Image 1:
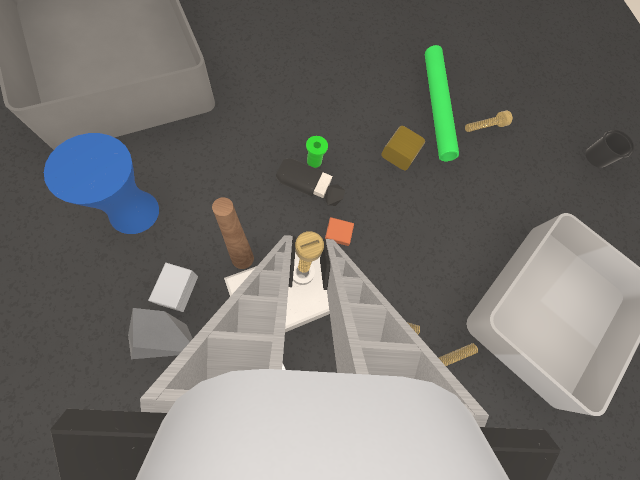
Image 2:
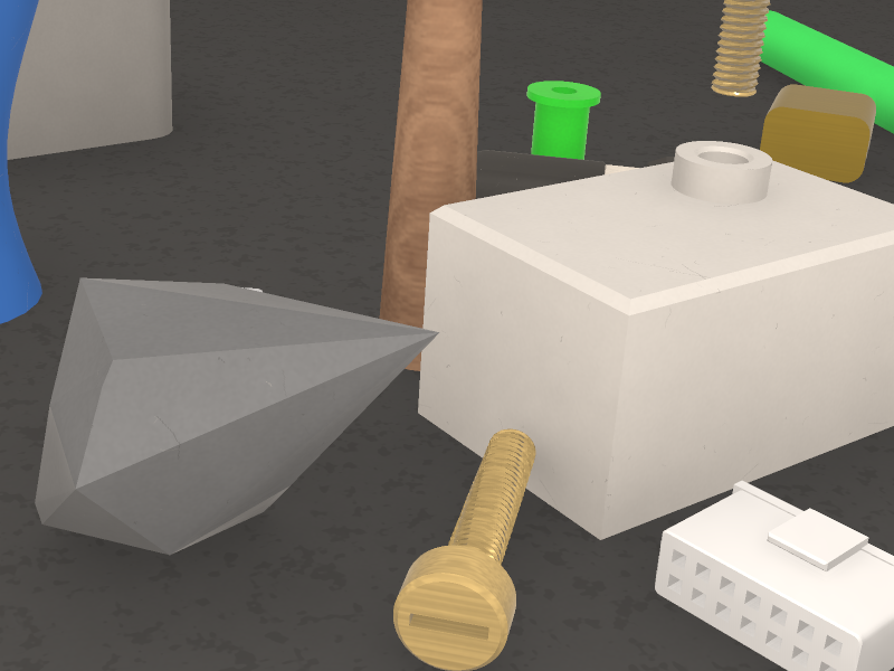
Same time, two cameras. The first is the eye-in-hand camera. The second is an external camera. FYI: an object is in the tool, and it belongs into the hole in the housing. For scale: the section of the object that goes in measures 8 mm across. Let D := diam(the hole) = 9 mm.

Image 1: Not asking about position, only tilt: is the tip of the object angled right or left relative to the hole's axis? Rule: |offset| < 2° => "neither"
neither
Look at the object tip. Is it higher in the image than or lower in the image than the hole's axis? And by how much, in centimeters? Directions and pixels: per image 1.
0.0 cm
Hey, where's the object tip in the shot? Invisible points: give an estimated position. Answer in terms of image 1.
(303, 267)
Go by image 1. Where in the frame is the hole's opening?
(302, 271)
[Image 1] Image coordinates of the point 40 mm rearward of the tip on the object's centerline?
(308, 249)
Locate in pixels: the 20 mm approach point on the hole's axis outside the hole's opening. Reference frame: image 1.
(304, 263)
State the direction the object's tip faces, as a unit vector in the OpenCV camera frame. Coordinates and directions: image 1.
[-0.11, 0.32, 0.94]
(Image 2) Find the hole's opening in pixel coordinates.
(723, 154)
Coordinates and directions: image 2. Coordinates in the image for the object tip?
(733, 91)
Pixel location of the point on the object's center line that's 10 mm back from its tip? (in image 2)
(742, 33)
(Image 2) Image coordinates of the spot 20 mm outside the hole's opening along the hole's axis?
(740, 42)
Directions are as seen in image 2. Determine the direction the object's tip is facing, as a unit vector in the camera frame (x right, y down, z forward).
[-0.06, 0.91, 0.42]
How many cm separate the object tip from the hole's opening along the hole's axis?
1.2 cm
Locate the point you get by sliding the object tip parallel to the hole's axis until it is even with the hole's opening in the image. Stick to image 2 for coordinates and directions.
(723, 154)
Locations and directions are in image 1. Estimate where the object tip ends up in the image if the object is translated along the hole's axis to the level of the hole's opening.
(302, 271)
